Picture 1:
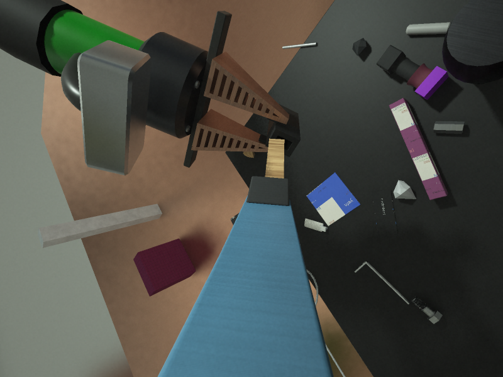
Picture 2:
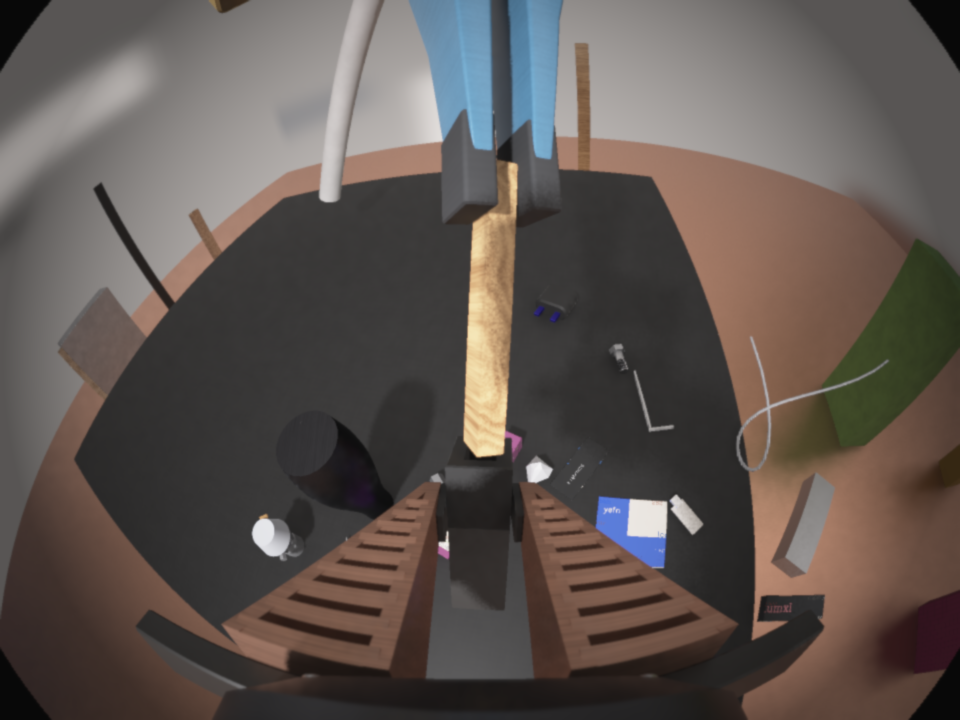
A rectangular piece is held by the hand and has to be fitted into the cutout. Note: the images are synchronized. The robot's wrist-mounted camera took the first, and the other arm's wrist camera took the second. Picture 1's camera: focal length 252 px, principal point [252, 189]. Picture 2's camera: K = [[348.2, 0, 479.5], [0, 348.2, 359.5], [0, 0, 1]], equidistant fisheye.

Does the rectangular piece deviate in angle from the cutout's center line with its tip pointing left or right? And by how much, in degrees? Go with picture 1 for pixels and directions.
0°
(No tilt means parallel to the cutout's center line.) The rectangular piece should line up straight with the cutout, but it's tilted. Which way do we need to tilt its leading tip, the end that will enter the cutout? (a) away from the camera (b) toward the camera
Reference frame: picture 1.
a
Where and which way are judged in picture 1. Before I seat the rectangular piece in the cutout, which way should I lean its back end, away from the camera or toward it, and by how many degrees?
Toward the camera, by 3 degrees.
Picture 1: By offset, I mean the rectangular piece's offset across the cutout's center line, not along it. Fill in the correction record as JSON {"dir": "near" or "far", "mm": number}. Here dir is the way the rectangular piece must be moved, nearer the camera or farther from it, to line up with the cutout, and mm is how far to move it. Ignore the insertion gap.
{"dir": "far", "mm": 2}
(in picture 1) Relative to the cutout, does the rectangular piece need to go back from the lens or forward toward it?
Back from the lens, 2 mm.
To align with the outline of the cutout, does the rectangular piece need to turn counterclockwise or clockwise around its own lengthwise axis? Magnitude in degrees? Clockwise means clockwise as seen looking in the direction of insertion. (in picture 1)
23° clockwise
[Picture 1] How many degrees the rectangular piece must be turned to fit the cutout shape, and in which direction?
23° clockwise
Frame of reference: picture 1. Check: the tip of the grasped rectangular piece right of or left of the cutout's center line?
Left
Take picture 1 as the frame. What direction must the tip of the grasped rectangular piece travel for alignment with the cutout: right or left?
Right
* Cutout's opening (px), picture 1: [282, 143]
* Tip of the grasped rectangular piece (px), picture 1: [276, 143]
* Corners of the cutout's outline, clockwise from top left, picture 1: [277, 135], [292, 142], [287, 150], [273, 144]
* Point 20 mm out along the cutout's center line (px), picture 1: [282, 156]
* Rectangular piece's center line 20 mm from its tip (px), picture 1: [275, 158]
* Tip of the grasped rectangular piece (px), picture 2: [482, 447]
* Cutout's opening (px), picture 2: [481, 450]
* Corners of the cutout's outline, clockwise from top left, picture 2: [469, 441], [497, 442], [495, 460], [464, 459]
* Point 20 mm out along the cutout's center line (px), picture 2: [482, 378]
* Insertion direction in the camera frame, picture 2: [-0.01, 0.99, 0.16]
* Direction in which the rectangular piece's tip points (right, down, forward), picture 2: [-0.05, 0.99, 0.14]
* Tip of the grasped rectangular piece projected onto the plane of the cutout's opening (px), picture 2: [482, 457]
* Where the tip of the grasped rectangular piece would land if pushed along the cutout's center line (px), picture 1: [276, 141]
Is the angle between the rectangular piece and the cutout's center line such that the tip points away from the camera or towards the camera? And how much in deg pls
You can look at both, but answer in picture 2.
1° towards
